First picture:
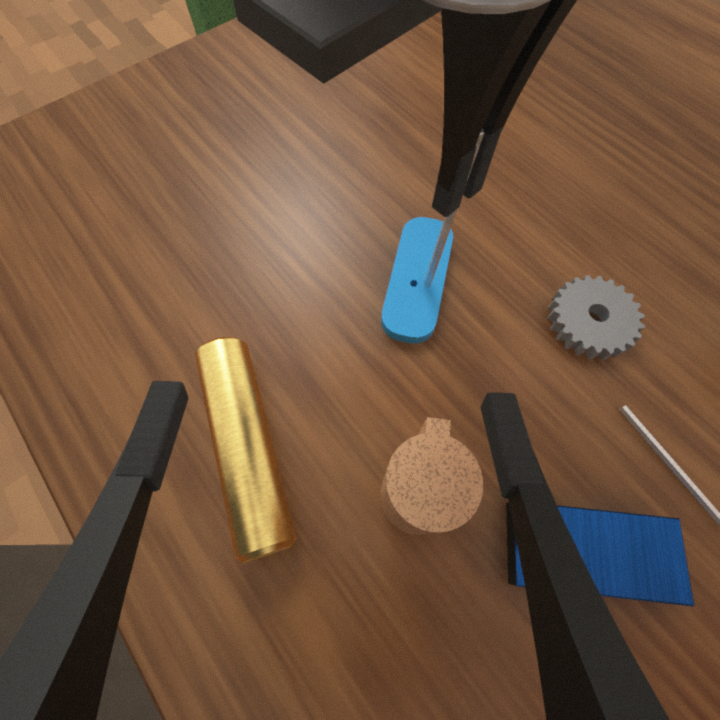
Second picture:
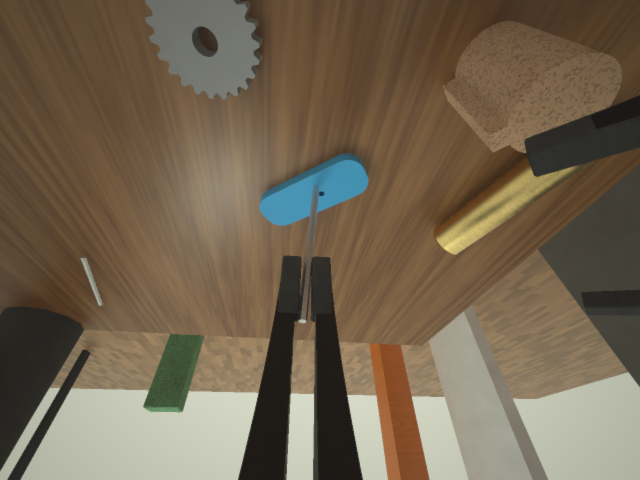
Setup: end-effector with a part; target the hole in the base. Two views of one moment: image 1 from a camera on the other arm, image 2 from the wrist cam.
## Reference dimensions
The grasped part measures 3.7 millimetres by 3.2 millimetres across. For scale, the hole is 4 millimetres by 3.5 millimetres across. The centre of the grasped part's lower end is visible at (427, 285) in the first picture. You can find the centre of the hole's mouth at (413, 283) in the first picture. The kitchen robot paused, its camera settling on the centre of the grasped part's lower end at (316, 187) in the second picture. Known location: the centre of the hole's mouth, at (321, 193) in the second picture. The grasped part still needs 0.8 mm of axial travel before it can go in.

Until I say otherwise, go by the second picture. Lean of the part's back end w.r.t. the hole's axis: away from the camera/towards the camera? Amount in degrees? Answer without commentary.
towards, 1.2°
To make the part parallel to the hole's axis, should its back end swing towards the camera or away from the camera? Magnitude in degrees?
away, 1.2°
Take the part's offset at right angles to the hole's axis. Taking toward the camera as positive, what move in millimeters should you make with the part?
-5.5 mm
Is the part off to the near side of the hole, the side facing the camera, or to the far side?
near
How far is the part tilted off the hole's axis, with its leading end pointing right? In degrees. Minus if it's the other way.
3.6
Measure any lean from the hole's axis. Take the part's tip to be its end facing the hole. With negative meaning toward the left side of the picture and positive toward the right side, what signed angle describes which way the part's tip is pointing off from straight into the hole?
+3.6°
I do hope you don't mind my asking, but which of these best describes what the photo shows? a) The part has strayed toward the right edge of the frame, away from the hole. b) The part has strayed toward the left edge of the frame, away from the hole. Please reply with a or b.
b
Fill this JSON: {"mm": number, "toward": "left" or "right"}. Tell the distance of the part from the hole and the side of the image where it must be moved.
{"mm": 3.0, "toward": "right"}
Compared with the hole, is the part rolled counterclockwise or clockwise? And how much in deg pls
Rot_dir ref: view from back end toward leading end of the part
Can't tell exactly from this view: probably between 32.0° clockwise and 3.0° counterclockwise. A closer look or another angle would help.
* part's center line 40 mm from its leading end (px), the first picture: (446, 226)
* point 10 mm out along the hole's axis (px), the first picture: (416, 271)
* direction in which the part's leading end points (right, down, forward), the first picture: [-0.05, 0.42, 0.91]
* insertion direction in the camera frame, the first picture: [0.01, 0.39, 0.92]
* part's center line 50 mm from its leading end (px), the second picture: (309, 252)
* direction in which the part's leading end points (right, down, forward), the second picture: [0.05, -0.73, 0.68]
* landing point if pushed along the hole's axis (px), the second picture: (316, 186)
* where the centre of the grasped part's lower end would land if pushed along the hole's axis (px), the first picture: (426, 285)
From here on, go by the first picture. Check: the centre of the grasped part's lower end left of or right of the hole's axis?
right
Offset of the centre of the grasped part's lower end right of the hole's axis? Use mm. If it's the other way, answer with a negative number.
6.3
